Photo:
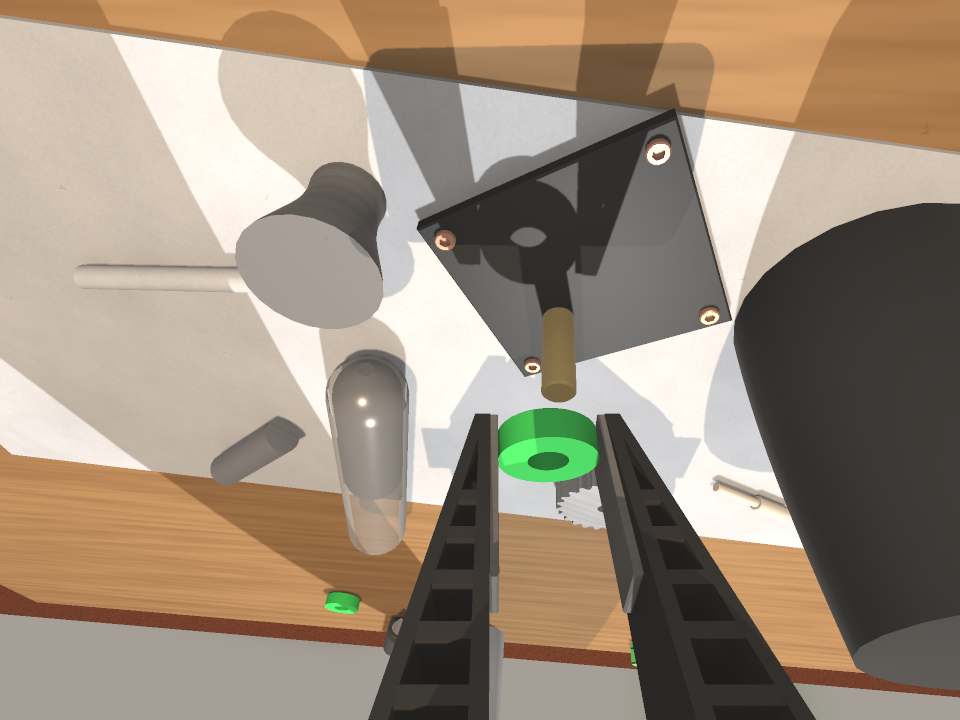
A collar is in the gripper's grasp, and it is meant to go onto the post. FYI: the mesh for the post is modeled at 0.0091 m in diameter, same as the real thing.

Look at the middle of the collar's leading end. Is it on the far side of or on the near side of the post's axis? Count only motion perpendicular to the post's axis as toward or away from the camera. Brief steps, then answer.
Leading end at (546, 433), post at (558, 393)
Gap along the axis ≈ 10.7 mm
Pushed straight on, it lands at (546, 398)
Its miss has a component of 5.2 px to the far side
Scale that way ≈ 2.37 px/mm
Offset = 5.2 / 2.37 = 2.2 mm
Final answer: far side
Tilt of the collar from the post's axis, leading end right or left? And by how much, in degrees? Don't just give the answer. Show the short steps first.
Leading end at (546, 433)
10 mm back along its center line: (548, 470)
If it were straight, that would be at (545, 468)
The difference has a component of 2.9 px right
At about 4.28 px/mm, that's 2.9 / 4.28 = 0.7 mm
Its back end leans asin(0.7 / 10) = 4° that way, so its leading end points left
Final answer: 4 degrees left
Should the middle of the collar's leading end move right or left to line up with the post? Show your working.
Leading end at (546, 433), post at (558, 393)
Gap along the axis ≈ 10.7 mm
Pushed straight on, it lands at (546, 398)
Its miss has a component of 12.1 px left
Scale that way ≈ 3.9 px/mm
Offset = 12.1 / 3.9 = 3.1 mm
Final answer: right
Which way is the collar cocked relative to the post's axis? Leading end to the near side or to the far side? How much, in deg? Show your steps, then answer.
If it were straight, the collar would be seen about 56° from end-on
It's seen about 61° from end-on
Its back end leans 61 - 56 = 5° to the far side, so its leading end points to the near side
Final answer: 5 degrees to the near side
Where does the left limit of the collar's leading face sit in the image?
(497, 435)
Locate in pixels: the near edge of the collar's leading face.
(546, 407)
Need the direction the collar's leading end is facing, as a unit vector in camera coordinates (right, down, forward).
[0.00, -0.80, 0.60]
